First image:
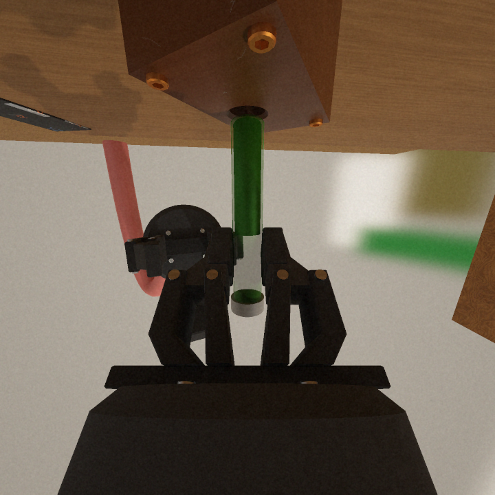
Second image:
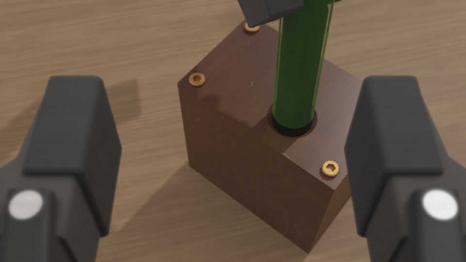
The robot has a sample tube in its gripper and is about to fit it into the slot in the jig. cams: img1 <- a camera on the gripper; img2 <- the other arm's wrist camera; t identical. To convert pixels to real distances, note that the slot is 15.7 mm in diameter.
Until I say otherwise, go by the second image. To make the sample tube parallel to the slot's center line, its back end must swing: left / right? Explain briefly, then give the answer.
Tip at x=292, y=113
50 mm back along its center line: x=305, y=11
If it were straight, that would be at x=310, y=19
The difference has a component of 6.1 px left
At about 3.47 px/mm, that's 6.1 / 3.47 = 1.8 mm
Its back end leans asin(1.8 / 50) = 2° that way, so its tip points right
Answer: right
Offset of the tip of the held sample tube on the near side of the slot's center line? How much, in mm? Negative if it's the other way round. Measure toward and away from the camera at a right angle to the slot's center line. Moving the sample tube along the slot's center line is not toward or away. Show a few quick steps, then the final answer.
The second image: tip at x=292, y=113, slot at x=292, y=116
The first image: tip at x=247, y=121, slot at x=247, y=114
Let g be the gap along the axis, d the offset away from the second image's camera, and s the offset to the right in the second image
s ≈ -0.1 mm
In the second image it looks 1.4 mm out along the axis: 0.54 g + 0.84 d = 1.4
In the first image it looks 2.3 mm out along the axis: 0.95 g - 0.26 d + 0.18 s = 2.3
Solving: g = 2.5 mm, d = 0.1 mm
Answer: -0.1
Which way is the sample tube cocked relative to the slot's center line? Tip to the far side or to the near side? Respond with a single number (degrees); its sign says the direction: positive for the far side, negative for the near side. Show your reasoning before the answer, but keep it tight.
Tip at x=292, y=113
50 mm back along its center line: x=305, y=11
If it were straight, that would be at x=310, y=19
The difference has a component of 6.6 px to the far side
At about 2.56 px/mm, that's 6.6 / 2.56 = 2.6 mm
Its back end leans asin(2.6 / 50) = 3° that way, so its tip points to the near side
Answer: -3
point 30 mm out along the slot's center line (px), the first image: x=247, y=185
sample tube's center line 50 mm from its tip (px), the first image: x=247, y=231
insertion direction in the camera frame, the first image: [0.00, -0.96, -0.28]
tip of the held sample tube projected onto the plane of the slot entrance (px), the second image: x=292, y=116
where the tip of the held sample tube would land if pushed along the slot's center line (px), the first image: x=247, y=114
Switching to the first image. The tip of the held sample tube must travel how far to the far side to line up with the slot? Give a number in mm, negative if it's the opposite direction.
0.1
